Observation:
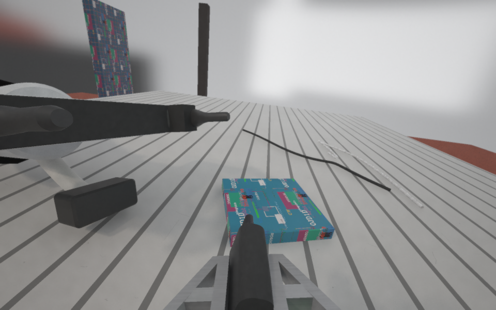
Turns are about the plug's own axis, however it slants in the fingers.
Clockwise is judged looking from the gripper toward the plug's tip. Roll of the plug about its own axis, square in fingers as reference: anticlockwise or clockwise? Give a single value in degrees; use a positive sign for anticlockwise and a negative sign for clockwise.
-19

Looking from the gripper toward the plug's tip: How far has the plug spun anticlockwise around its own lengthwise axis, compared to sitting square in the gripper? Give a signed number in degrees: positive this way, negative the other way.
-19
